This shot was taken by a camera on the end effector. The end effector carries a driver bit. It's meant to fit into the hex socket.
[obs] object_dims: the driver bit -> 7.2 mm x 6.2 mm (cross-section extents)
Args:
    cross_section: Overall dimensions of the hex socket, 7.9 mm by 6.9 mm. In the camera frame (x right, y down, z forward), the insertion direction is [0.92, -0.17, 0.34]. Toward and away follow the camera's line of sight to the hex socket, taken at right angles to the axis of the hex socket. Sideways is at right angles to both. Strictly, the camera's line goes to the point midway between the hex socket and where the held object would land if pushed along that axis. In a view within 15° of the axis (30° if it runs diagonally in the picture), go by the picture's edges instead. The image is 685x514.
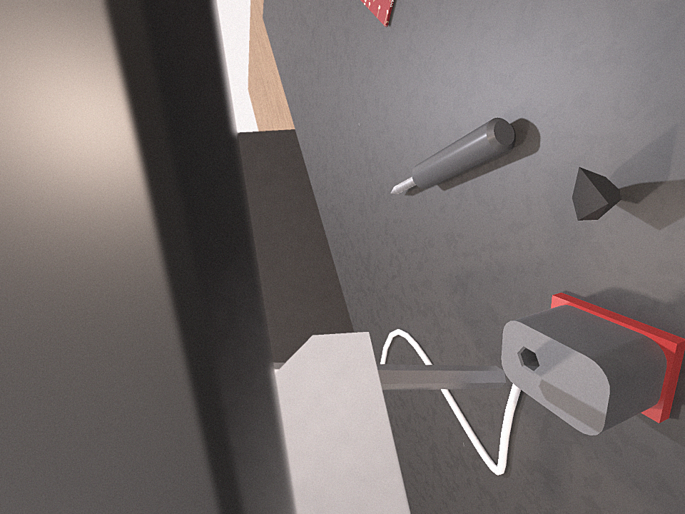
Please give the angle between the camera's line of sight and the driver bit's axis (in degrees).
42°

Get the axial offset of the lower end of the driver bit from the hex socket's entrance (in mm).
10.7 mm

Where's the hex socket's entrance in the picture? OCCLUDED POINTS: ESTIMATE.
(528, 360)

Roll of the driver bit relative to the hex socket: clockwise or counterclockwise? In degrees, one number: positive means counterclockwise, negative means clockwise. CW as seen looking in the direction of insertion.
2

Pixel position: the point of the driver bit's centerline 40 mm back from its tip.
(400, 377)

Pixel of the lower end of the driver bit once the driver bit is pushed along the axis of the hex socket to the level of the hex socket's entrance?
(522, 368)

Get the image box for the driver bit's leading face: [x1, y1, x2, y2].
[491, 367, 505, 386]

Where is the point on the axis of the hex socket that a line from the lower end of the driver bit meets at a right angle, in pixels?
(504, 368)

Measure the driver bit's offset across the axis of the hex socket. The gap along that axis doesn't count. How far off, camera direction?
4.6 mm too far from the camera.

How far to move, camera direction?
4.6 mm toward the camera.

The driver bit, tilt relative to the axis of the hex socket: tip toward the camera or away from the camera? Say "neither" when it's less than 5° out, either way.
Away

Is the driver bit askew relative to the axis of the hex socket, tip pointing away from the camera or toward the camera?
Away

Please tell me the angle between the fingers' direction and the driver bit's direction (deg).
67°

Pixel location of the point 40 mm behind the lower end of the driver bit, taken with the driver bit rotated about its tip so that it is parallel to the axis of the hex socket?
(395, 415)

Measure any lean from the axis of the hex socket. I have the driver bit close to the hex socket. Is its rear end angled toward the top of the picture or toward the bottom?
Top

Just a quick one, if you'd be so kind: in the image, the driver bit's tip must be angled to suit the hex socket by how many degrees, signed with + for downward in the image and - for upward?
-13°

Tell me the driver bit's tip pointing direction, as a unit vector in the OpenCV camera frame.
[0.90, 0.14, 0.42]

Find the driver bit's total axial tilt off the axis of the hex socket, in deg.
19°
